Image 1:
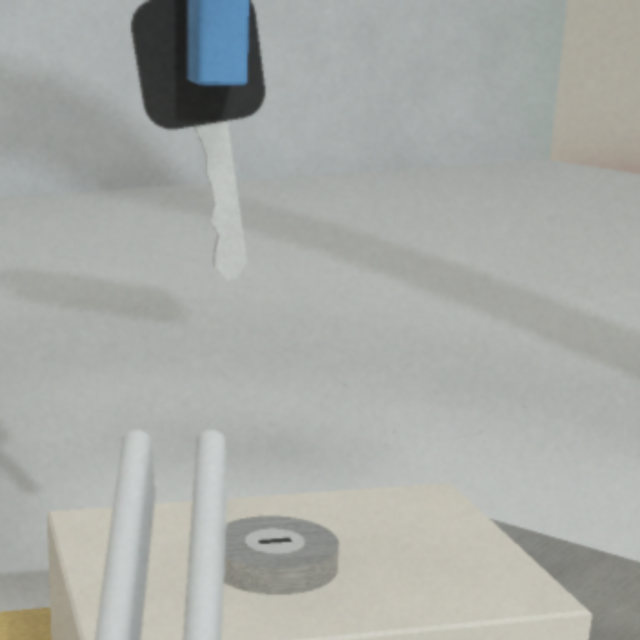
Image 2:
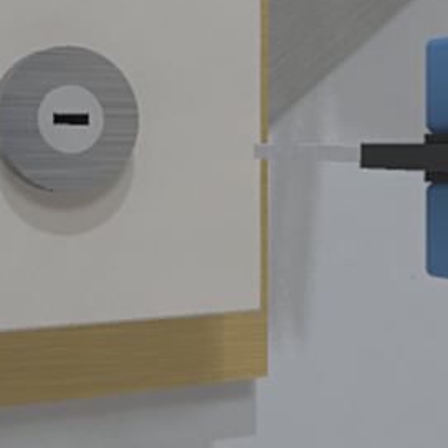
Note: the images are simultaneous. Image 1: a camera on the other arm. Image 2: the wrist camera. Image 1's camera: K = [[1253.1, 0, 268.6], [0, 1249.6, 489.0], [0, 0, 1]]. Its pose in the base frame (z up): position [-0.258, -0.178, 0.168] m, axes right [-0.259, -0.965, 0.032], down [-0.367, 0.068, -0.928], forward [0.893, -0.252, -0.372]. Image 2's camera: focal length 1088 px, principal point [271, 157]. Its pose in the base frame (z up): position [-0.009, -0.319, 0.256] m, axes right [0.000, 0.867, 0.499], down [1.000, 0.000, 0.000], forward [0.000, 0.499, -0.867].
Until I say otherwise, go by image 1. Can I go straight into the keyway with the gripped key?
No. Tilt the gripped key's back end 9° right, pivoting on its leading end. Shift the gripped key 11 mm right and 4 mm toward the camera. Then slide it straight in.
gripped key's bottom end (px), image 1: [230, 278]
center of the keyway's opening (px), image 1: [274, 541]
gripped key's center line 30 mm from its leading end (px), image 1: [209, 128]
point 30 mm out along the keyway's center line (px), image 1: [279, 411]
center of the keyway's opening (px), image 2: [71, 119]
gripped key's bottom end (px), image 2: [260, 151]
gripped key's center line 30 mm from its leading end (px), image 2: [404, 155]
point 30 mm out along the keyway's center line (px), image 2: [131, 113]
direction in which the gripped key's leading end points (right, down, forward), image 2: [-0.63, -0.02, 0.78]
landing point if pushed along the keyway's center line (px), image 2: [117, 152]
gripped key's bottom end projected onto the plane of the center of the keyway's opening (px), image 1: [225, 532]
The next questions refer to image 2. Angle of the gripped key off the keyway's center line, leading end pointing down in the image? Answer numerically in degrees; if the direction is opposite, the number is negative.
-2
